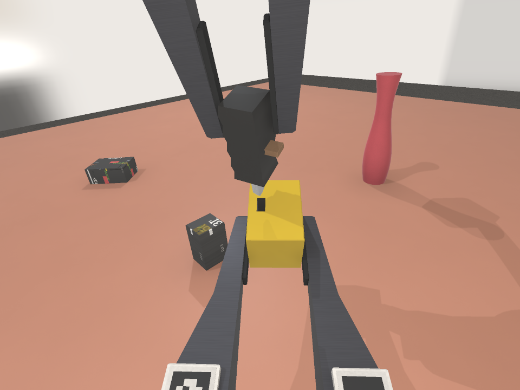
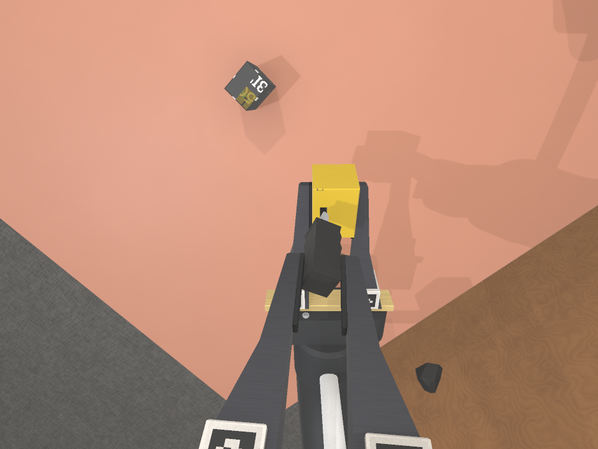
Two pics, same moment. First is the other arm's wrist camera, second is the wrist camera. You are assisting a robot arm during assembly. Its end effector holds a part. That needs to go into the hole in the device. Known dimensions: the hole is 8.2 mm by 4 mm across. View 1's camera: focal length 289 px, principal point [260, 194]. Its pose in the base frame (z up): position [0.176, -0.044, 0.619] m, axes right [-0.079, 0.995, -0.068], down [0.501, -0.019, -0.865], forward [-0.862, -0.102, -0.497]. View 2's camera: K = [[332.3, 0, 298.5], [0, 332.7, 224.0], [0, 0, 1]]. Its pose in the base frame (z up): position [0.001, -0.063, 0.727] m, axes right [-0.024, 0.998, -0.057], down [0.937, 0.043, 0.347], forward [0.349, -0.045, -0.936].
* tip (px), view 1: [260, 193]
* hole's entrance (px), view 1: [261, 204]
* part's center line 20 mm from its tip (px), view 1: [255, 162]
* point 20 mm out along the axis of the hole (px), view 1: [259, 175]
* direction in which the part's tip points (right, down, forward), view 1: [0.11, 0.64, 0.76]
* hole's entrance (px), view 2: [323, 213]
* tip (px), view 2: [323, 213]
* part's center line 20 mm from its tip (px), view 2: [322, 238]
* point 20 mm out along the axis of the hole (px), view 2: [325, 236]
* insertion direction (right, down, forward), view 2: [0.01, -0.64, 0.76]
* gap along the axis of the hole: 4.7 mm
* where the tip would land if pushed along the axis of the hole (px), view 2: [323, 208]
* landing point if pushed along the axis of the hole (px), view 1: [260, 199]

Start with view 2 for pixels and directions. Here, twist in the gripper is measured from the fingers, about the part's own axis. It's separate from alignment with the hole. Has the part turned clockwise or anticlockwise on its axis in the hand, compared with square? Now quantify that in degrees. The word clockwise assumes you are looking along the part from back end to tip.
clockwise, 24 degrees

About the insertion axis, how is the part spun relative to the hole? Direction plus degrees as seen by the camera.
CW 24°

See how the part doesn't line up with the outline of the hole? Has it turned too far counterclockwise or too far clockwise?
clockwise

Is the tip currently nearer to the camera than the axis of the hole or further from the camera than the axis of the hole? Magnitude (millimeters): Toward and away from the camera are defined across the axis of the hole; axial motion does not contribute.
nearer, 3.1 mm

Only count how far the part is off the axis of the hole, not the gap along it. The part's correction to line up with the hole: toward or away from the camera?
Away

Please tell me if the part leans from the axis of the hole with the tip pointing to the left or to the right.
right

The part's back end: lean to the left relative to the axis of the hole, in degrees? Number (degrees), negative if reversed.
4

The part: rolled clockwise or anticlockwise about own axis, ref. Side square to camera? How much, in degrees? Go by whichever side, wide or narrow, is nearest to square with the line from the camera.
clockwise, 24 degrees
